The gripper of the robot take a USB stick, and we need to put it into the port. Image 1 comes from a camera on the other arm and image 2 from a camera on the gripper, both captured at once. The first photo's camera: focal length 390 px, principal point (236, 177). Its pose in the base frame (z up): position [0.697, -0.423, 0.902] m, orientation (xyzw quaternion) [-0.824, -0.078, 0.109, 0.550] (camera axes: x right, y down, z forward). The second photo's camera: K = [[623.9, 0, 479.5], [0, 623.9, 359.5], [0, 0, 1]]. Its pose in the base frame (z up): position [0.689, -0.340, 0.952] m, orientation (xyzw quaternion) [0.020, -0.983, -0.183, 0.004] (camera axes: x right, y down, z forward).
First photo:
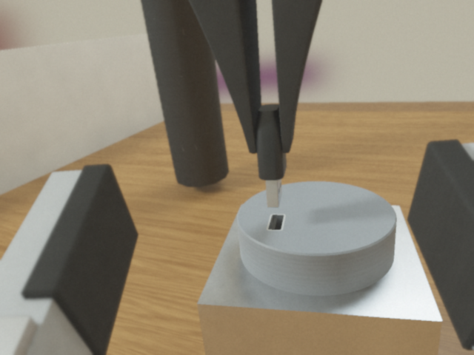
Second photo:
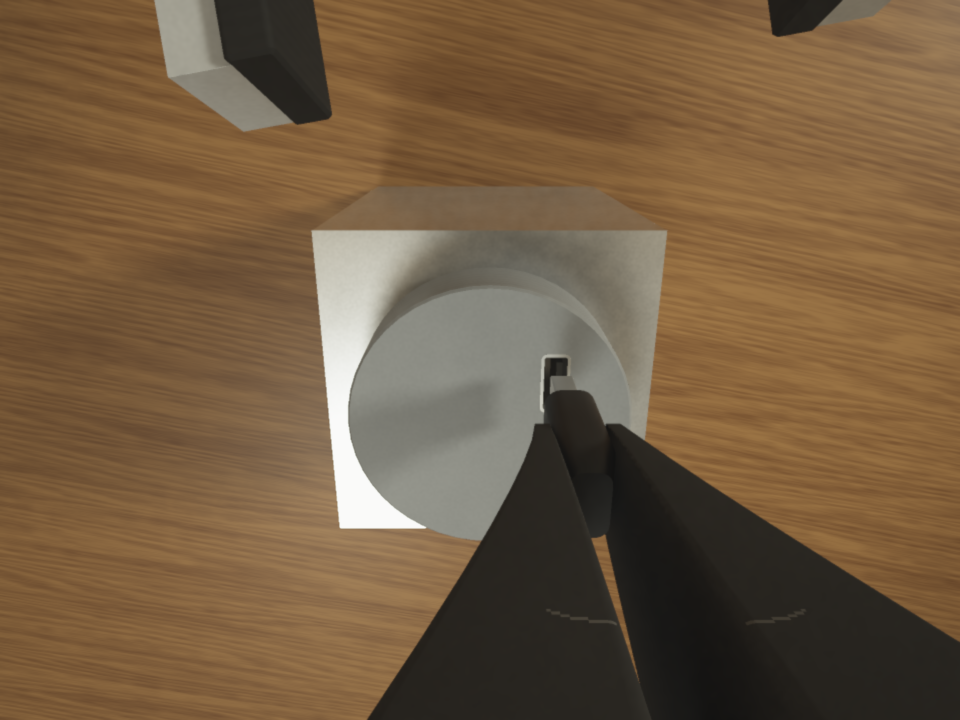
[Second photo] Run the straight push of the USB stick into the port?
Yes. It's lined up and straight, so push it straight in.
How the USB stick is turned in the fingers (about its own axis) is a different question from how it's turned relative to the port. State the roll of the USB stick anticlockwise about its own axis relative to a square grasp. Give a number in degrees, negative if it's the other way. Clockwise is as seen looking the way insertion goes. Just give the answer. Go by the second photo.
0
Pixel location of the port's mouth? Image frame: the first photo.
(276, 222)
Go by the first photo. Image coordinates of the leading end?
(274, 200)
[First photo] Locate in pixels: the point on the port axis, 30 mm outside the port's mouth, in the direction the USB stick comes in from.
(271, 151)
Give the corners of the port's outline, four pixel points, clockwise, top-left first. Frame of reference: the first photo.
(272, 214), (284, 214), (281, 230), (267, 229)
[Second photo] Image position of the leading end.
(560, 402)
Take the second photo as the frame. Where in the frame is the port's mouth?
(555, 384)
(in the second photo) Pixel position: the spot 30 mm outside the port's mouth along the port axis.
(574, 451)
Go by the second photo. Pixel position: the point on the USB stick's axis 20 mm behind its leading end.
(573, 449)
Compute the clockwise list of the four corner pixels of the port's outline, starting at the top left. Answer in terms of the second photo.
(544, 357), (568, 357), (565, 409), (542, 409)
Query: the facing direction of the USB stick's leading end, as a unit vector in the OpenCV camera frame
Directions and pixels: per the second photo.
[0.00, -0.36, 0.93]
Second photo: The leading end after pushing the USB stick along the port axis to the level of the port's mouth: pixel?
(555, 383)
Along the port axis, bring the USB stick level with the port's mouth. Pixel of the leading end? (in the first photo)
(276, 222)
